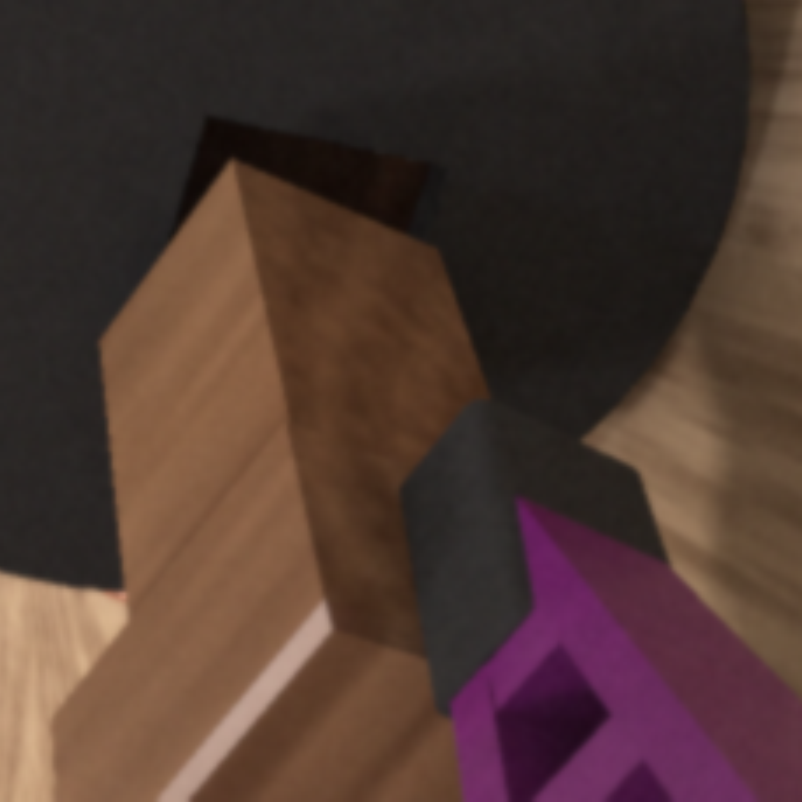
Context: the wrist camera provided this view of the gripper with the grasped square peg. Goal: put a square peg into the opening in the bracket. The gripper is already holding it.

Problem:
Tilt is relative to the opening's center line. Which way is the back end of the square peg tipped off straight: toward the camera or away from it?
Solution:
The back end is tipped away from the camera.
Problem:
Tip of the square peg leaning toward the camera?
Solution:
Yes
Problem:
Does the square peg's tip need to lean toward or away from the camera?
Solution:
It needs to lean away from the camera.
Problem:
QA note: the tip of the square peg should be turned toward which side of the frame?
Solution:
Right
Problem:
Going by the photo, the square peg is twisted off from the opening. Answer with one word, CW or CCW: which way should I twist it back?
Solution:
CCW
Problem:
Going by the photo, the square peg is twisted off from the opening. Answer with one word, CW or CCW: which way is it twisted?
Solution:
CW
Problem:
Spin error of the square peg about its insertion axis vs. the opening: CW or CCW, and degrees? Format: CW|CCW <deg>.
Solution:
CW 16
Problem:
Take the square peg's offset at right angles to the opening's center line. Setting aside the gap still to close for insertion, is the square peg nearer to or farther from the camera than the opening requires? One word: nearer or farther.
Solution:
farther
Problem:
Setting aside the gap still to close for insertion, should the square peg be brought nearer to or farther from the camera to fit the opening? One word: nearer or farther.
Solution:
nearer
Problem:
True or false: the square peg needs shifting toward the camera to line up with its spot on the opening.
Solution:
True
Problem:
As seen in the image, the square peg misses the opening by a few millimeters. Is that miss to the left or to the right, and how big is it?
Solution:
To the left, 3 mm
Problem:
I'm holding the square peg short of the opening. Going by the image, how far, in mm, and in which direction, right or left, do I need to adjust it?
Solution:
3 mm, right
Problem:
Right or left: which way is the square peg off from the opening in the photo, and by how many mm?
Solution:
Left, 3 mm
